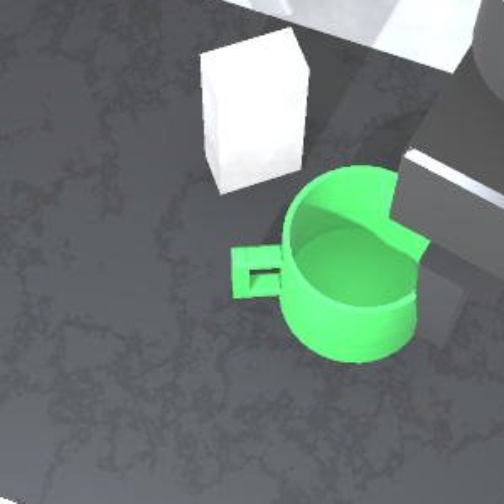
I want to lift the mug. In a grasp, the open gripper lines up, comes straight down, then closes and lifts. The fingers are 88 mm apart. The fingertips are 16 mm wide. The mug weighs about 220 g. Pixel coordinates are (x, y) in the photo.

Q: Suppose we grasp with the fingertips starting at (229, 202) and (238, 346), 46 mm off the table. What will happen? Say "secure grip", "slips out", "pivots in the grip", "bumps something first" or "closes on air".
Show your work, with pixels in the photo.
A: Way in: clear.
The fingers overlap it by 22 mm from their tips.
Width at the pads: 11 mm
Once gripped, the pads press on it head-on.
Weight: about 220 g
Center of mass: (347, 272), 62 mm horizontally from the middle of where it's gripped
The pads can hold that.
Answer: secure grip
